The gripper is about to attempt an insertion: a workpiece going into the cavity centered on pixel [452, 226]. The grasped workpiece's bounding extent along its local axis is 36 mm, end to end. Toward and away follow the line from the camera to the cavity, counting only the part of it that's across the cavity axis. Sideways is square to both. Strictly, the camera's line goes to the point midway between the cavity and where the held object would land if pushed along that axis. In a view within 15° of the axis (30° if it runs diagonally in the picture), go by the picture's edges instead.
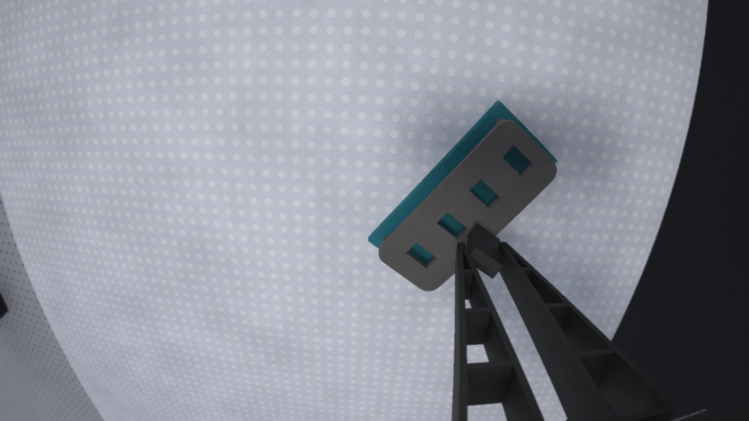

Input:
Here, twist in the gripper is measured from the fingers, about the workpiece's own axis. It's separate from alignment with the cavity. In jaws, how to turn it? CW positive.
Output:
-31°
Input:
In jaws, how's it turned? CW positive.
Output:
+31°
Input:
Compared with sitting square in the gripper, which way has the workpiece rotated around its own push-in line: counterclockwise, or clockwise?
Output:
It has rotated clockwise, by 31 degrees.
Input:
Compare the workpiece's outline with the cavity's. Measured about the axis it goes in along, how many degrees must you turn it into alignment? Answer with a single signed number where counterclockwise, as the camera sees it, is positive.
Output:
-10 degrees
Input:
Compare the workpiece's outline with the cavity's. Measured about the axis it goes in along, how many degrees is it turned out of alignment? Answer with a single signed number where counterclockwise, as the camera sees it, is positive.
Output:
+10 degrees
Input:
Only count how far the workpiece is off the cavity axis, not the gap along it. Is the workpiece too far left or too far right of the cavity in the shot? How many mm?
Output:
Right, 14.5 mm
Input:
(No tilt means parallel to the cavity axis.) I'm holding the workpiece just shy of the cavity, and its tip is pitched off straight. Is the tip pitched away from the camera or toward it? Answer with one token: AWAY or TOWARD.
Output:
AWAY
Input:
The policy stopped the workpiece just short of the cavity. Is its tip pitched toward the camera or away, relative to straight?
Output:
Its tip is pitched away from the camera.
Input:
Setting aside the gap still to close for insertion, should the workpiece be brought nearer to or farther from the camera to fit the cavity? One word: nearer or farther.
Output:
nearer
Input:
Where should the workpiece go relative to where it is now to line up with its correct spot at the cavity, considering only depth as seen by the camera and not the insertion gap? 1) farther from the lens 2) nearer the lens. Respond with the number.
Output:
2
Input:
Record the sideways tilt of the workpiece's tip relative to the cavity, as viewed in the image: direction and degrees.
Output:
Right, 7°
